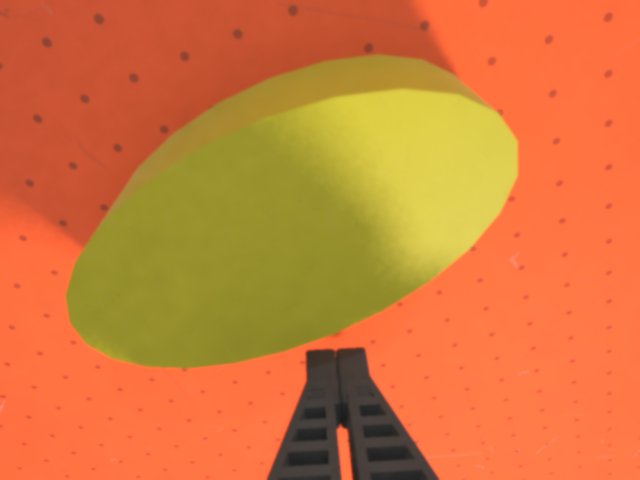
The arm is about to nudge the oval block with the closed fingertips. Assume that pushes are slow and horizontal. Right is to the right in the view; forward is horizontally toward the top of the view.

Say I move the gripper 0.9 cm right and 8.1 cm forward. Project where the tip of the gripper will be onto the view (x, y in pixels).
[382, 106]

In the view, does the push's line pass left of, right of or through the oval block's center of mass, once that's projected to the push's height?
Right of it

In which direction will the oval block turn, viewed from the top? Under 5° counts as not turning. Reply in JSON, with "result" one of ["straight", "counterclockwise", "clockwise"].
{"result": "counterclockwise"}
